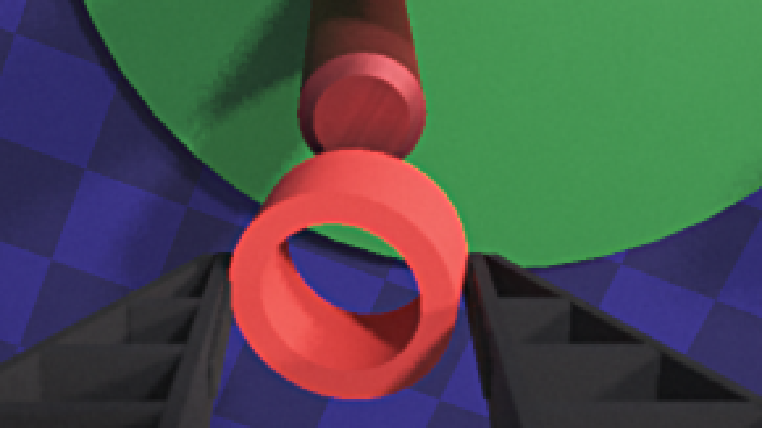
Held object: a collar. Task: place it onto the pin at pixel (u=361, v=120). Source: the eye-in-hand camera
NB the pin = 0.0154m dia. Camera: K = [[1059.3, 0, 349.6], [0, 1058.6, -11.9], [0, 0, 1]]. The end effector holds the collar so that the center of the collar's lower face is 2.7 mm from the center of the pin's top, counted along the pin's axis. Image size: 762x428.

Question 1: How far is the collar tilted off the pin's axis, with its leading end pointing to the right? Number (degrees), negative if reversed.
+12

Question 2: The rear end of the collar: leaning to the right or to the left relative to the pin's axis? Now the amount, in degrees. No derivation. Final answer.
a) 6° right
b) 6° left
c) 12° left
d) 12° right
c

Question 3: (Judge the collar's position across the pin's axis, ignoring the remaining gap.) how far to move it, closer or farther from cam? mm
closer, 14.9 mm

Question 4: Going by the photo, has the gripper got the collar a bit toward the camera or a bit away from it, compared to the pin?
A bit away from the camera, 14.9 mm.
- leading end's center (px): (360, 247)
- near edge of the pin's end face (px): (360, 74)
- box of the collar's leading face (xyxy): [259, 148, 466, 340]
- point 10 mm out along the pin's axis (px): (362, 154)
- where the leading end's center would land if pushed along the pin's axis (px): (360, 236)
